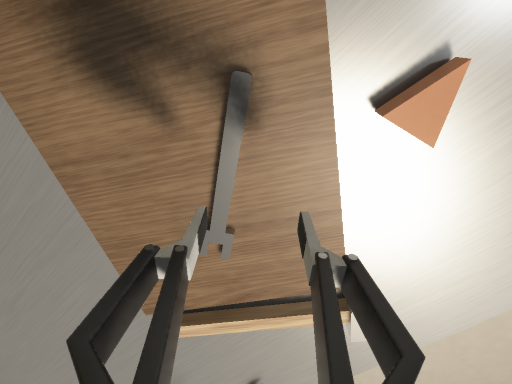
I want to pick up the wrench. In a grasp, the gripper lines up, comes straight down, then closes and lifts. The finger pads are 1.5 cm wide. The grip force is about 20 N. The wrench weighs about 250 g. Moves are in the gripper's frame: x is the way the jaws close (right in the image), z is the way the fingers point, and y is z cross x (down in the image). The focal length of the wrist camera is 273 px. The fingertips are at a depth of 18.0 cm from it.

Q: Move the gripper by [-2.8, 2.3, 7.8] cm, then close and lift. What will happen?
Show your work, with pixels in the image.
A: Open fingertips: [192, 187] and [256, 190]
Their height above the table: 0.6 cm
Way in: clear.
The fingers overlap it by 0.3 cm from their tips.
Width at the pads: 1.7 cm
Once gripped, the pads press on it head-on.
Weight: about 250 g
Center of mass: [224, 188], 0.0 cm horizontally from the middle of where it's gripped
The pads can hold that.
Answer: It's held firmly, and lifts cleanly.

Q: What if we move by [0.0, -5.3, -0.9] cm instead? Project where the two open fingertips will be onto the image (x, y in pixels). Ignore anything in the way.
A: [199, 145] and [312, 150]

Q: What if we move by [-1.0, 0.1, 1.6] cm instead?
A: [197, 204] and [282, 208]
